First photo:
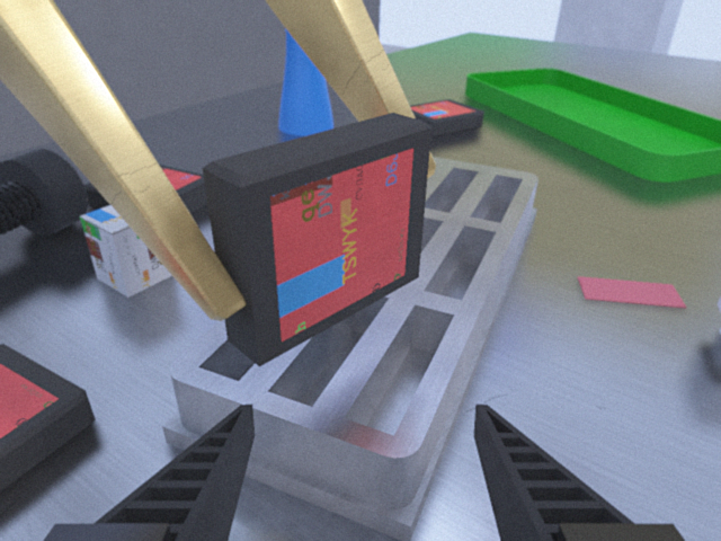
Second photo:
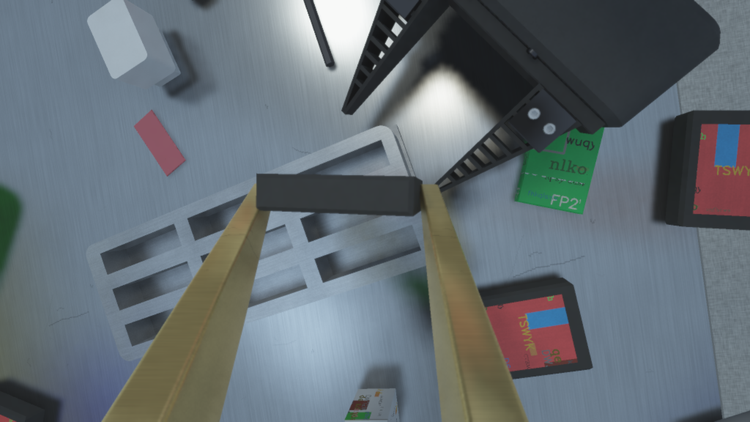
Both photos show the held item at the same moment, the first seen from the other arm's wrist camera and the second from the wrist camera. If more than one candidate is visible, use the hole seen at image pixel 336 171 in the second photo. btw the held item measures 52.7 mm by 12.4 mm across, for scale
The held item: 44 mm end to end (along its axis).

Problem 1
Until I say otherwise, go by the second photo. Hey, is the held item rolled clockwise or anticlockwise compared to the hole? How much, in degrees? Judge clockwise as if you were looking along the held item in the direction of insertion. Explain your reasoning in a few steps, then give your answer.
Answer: Across its leading end, its midline runs from [361, 204] to [362, 183]
Matched to the hole, that would run from [365, 204] to [358, 183]
So it's rolled about 22° clockwise
Answer: clockwise, 22°
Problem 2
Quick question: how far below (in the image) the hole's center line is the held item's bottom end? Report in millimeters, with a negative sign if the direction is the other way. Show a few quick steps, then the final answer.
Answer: Leading end at [361, 193], hole at [336, 171]
Gap along the axis ≈ 20.5 mm
Pushed straight in, it lands at [371, 193]
Its miss has a component of 22.2 px toward the bottom of the picture
Scale that way ≈ 2.01 px/mm
Offset = 22.2 / 2.01 = 11.0 mm
Answer: 11.0
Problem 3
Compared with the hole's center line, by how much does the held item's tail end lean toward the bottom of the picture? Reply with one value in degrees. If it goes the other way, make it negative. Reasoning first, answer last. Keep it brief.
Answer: Leading end at [361, 193]
30 mm back along its center line: [342, 194]
If it were straight, that would be at [342, 194]
The difference has a component of 0.0 px toward the top of the picture
At about 2.81 px/mm, that's 0.0 / 2.81 = 0.0 mm
Its tail end leans asin(0.0 / 30) = 0° that way
Answer: 0
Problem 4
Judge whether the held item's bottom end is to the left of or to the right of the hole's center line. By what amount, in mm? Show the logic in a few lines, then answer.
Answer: Leading end at [361, 193], hole at [336, 171]
Gap along the axis ≈ 20.5 mm
Pushed straight in, it lands at [371, 193]
Its miss has a component of 34.8 px to the right
Scale that way ≈ 1.95 px/mm
Offset = 34.8 / 1.95 = 17.8 mm
Answer: right, 17.8 mm
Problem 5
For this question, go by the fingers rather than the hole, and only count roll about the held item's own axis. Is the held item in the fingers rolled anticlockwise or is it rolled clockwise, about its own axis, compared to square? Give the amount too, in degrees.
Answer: clockwise, 1°
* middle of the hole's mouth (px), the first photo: [406, 360]
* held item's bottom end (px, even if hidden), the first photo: [331, 310]
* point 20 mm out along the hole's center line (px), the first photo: [410, 301]
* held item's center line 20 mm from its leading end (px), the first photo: [330, 241]
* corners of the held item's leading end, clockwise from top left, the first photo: [237, 345], [385, 268], [410, 281], [261, 365]
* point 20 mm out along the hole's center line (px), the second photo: [323, 169]
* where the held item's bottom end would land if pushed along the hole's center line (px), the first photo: [332, 371]
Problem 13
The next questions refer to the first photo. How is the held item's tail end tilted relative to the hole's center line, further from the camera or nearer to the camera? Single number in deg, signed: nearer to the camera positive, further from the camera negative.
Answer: 0
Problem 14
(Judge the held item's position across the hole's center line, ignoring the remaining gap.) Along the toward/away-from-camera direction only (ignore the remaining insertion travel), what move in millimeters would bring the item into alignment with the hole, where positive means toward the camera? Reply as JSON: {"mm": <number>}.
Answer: {"mm": -5.9}
